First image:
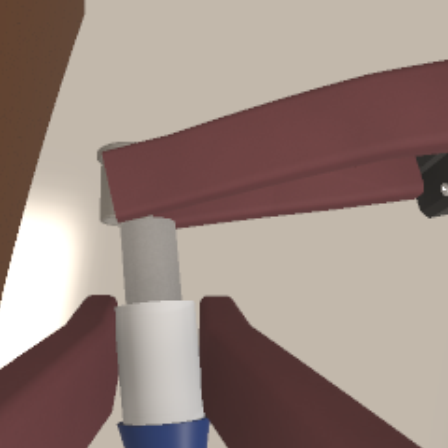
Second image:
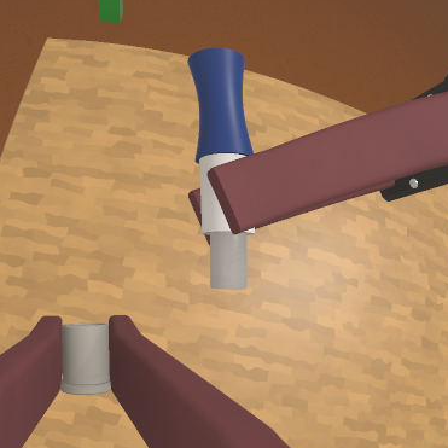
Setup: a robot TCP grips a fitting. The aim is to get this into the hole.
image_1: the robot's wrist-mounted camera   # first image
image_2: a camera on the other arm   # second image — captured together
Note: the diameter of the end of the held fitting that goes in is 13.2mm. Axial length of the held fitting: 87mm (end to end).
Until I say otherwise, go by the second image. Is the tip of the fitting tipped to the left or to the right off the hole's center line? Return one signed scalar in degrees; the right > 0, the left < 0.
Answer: -1
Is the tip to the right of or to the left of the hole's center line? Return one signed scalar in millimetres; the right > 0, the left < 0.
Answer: 52.0
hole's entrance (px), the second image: (84,324)
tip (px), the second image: (228,288)
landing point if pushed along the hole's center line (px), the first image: (148,174)
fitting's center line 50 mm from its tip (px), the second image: (224,150)
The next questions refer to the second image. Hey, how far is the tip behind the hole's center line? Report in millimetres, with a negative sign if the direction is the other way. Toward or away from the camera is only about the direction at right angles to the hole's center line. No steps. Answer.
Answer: -0.5
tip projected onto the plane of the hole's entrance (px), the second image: (228,322)
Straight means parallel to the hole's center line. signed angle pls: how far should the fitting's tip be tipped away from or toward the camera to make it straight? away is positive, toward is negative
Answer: -5°
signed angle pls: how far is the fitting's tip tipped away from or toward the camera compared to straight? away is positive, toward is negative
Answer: +5°
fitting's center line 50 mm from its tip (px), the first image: (165,435)
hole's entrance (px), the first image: (126,221)
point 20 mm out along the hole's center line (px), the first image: (125,282)
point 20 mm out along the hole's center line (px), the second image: (83,269)
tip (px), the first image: (147,223)
